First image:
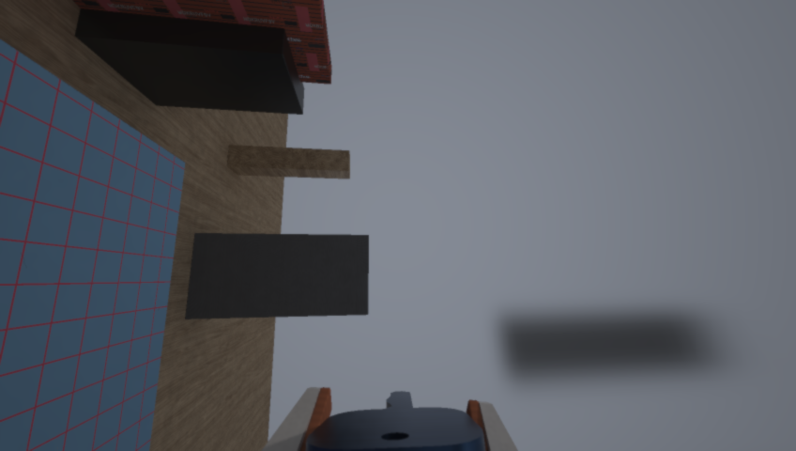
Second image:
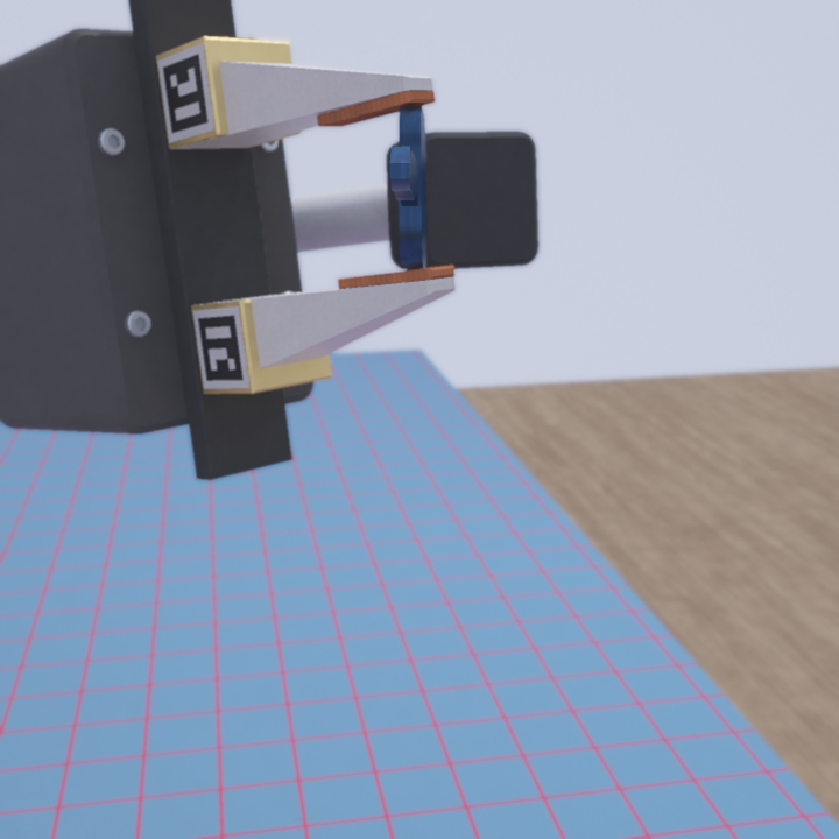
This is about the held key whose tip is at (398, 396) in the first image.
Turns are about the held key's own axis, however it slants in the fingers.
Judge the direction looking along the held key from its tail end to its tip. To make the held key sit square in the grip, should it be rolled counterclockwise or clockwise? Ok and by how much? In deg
6° clockwise
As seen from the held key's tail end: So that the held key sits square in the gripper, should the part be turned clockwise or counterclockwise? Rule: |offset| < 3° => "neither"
clockwise
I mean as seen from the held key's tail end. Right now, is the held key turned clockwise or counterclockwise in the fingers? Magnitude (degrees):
6° counterclockwise
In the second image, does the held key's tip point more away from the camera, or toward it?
toward
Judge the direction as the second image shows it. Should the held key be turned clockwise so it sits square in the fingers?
no
